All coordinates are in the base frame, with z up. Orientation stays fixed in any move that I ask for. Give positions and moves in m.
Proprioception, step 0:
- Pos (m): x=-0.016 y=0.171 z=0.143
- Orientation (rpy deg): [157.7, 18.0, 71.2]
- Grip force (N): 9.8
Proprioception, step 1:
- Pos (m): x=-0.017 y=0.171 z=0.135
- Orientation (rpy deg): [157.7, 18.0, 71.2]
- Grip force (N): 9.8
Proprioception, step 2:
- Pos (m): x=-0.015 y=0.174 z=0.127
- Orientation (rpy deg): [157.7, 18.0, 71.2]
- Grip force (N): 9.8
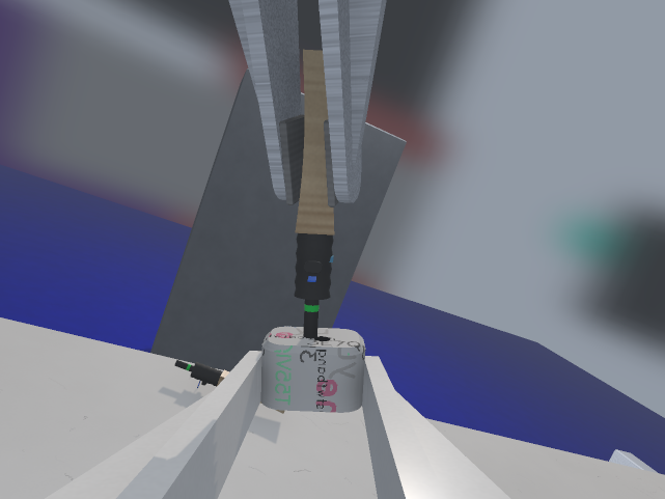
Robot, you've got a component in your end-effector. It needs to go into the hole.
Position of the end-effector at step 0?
x=-0.016 y=0.171 z=0.143
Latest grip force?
9.8 N
